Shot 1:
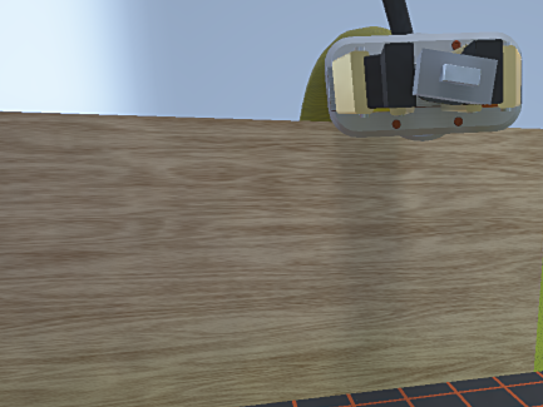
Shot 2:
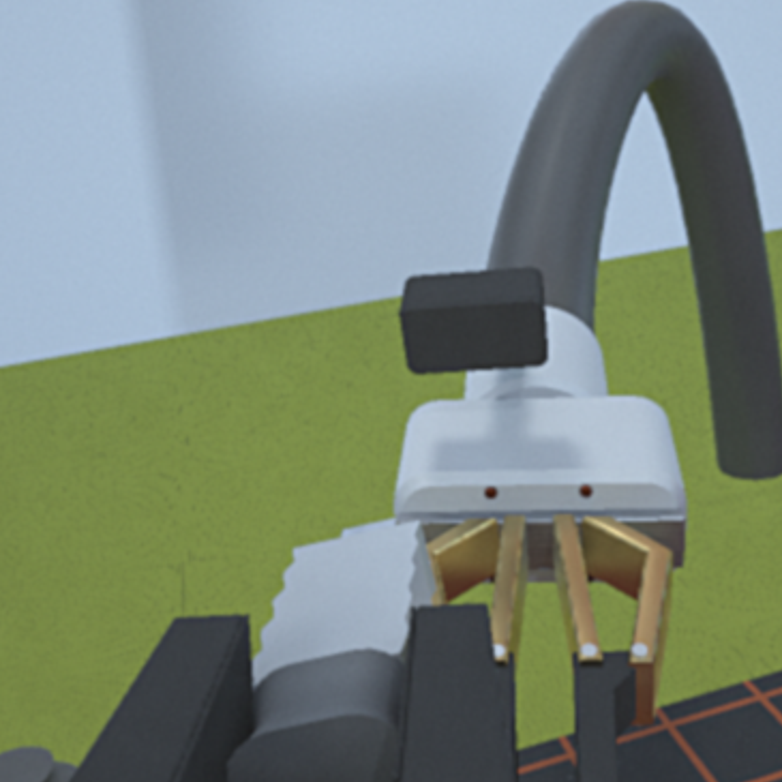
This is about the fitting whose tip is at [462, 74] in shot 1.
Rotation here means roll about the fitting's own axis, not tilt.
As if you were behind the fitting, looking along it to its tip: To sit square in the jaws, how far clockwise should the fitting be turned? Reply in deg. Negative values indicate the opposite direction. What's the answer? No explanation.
10

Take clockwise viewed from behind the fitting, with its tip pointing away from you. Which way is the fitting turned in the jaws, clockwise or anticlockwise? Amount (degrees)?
anticlockwise, 10 deg

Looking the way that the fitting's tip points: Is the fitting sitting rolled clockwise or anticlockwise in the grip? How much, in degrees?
anticlockwise, 10 deg

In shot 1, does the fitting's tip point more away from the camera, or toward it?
toward
